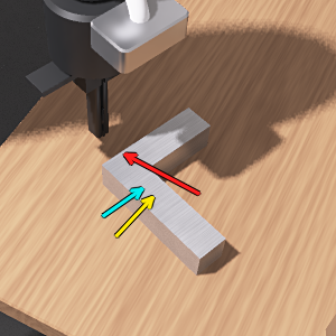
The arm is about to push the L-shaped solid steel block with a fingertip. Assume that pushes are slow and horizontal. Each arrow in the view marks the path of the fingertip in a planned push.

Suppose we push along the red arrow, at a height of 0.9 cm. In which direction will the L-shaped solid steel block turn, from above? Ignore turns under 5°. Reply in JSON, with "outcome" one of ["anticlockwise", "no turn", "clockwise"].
{"outcome": "anticlockwise"}
